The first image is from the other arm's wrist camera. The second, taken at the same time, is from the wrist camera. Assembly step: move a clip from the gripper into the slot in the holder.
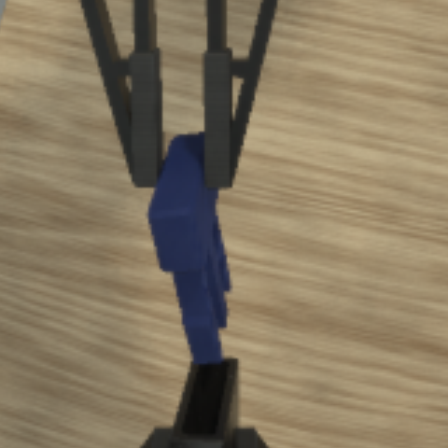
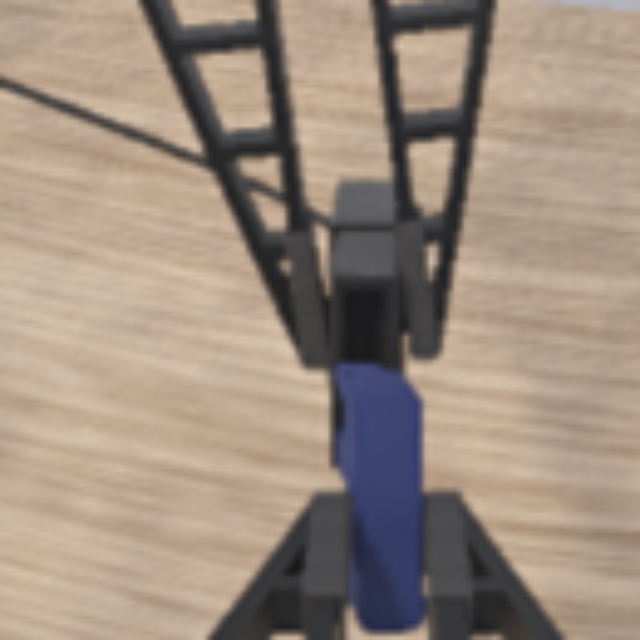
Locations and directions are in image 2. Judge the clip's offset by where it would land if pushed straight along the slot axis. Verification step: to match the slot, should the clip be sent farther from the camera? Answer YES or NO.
NO

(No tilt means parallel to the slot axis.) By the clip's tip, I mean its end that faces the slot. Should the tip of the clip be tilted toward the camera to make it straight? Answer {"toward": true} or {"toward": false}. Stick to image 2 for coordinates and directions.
{"toward": true}

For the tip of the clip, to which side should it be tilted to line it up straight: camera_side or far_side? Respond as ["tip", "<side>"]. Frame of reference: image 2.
["tip", "camera_side"]

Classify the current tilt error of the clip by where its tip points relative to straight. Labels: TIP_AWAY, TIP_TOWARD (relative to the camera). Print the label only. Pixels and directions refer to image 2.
TIP_AWAY

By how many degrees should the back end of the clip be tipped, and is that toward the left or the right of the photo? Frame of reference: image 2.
7°, toward the left.

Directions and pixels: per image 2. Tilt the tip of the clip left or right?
Right

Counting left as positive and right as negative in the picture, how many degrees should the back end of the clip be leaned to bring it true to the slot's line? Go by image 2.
7°
